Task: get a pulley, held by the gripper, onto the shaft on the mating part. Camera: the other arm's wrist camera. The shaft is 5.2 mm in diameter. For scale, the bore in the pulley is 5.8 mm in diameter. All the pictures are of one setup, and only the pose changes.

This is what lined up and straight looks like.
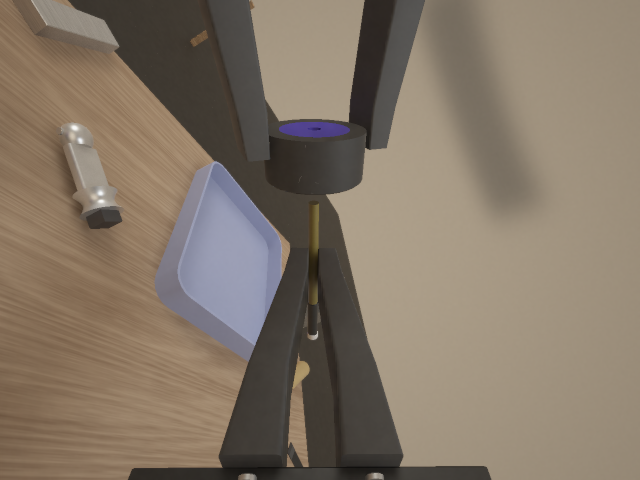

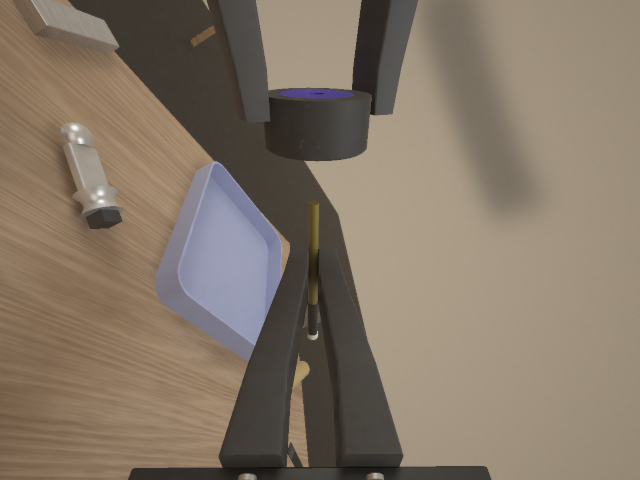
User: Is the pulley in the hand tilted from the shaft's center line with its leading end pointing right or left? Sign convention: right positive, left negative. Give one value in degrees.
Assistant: 0
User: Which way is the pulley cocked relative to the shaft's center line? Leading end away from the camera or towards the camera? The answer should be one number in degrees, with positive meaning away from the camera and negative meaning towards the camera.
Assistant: 0
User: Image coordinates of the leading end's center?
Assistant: (316,146)

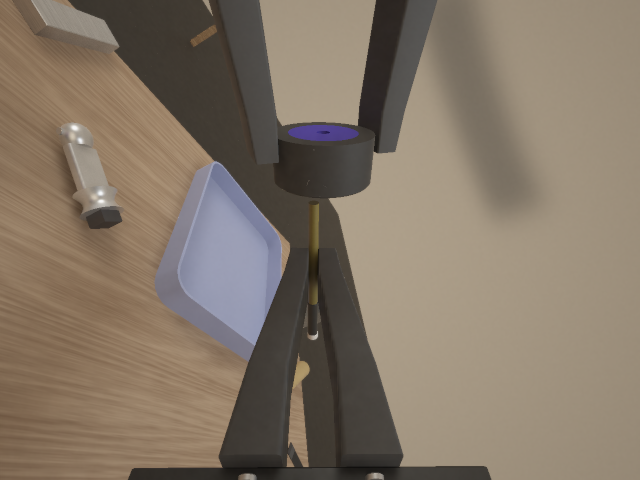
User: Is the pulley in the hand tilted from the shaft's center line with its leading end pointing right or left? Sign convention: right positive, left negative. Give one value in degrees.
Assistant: 0
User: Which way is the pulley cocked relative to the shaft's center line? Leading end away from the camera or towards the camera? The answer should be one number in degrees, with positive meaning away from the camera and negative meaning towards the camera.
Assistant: 0
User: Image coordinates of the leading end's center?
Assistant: (322,179)
